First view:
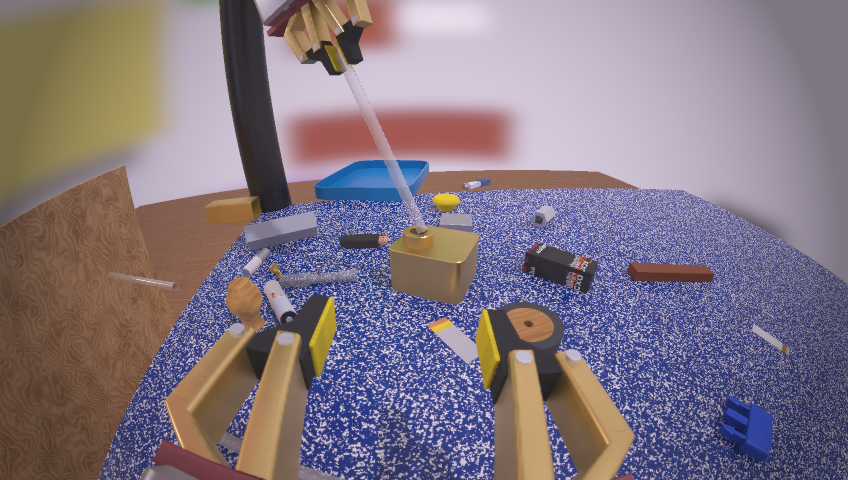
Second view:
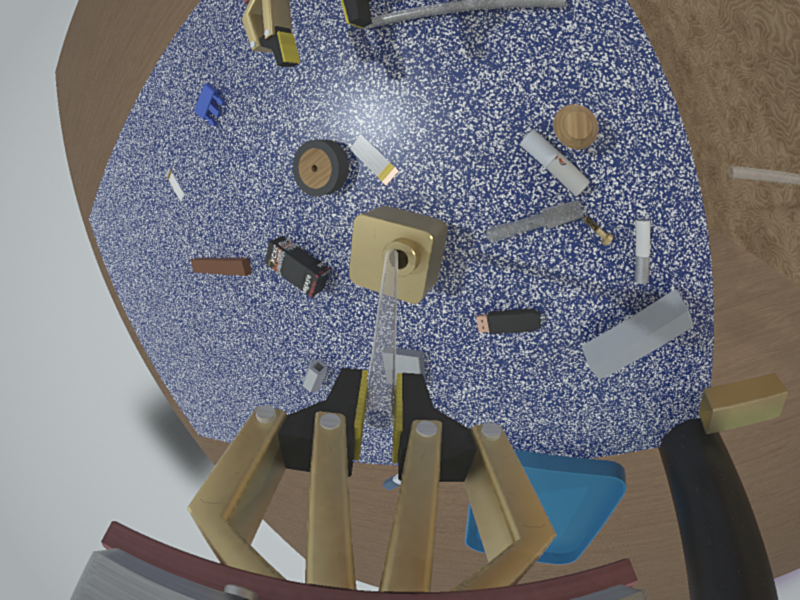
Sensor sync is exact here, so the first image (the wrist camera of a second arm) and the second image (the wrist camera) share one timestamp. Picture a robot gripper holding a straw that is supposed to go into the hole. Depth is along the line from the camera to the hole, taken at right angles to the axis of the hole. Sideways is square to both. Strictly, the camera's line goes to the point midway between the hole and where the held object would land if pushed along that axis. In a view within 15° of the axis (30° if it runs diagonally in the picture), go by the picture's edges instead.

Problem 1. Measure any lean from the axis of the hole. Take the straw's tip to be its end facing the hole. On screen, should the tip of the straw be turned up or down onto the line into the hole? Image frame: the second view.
down

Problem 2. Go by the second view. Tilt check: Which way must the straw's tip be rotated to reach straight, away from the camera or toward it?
The tip must be rotated 19.5° toward the camera.

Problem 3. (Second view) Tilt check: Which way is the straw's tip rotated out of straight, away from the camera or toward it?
The tip is rotated 19.5° away from the camera.

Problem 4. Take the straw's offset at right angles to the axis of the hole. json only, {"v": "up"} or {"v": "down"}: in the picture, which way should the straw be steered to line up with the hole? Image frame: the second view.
{"v": "down"}
